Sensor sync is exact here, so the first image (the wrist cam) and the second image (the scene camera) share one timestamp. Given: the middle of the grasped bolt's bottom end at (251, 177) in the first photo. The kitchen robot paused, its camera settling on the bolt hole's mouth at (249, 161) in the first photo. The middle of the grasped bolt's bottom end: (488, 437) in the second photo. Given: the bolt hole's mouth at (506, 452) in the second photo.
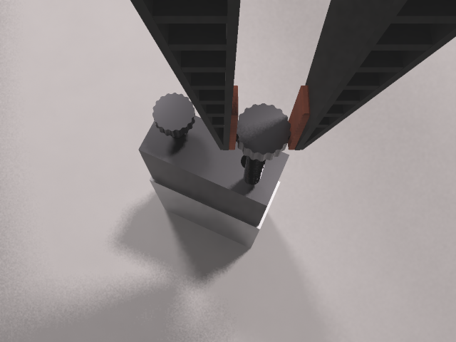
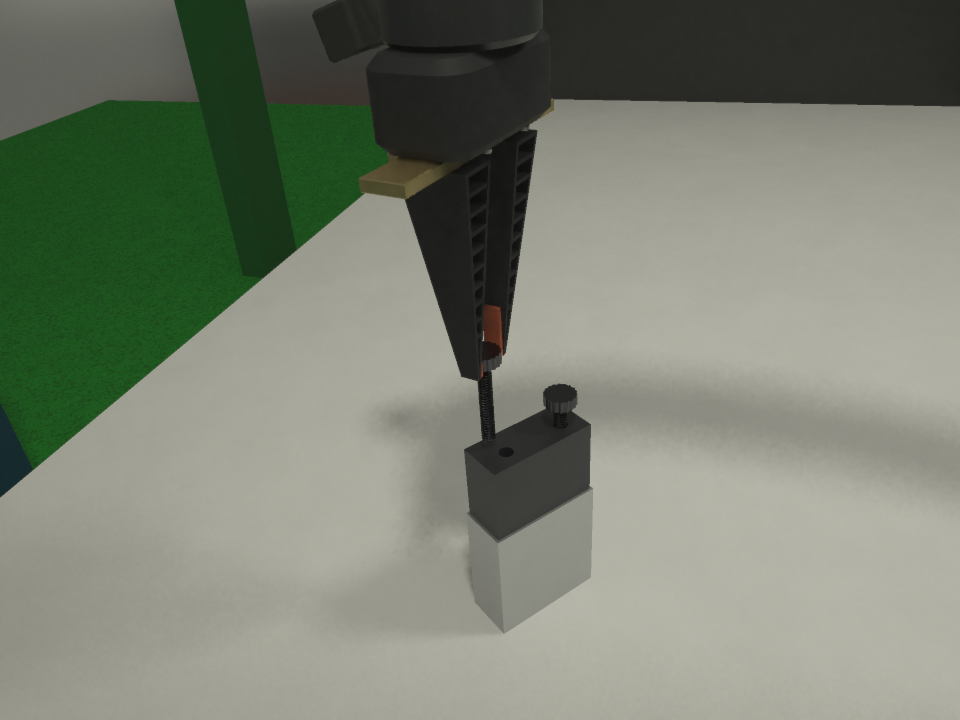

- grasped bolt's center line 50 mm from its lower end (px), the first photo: (261, 135)
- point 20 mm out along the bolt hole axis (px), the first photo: (252, 146)
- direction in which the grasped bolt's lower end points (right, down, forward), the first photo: [0.00, 0.31, 0.95]
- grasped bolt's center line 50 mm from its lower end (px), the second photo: (483, 361)
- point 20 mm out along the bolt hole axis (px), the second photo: (504, 423)
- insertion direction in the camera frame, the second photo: [0.06, 0.84, 0.54]
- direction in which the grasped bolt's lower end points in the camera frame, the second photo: [0.06, 0.84, 0.54]
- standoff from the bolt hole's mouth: 7 mm
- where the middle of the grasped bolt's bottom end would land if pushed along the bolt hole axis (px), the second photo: (489, 447)
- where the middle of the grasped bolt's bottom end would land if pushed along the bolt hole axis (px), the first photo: (250, 181)
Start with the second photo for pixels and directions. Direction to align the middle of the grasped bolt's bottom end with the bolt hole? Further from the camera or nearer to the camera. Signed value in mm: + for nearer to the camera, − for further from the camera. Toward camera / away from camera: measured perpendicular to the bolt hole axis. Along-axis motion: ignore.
5
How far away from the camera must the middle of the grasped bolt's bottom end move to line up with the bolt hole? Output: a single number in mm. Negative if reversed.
-5
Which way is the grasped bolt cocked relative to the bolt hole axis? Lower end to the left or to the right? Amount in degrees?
0°
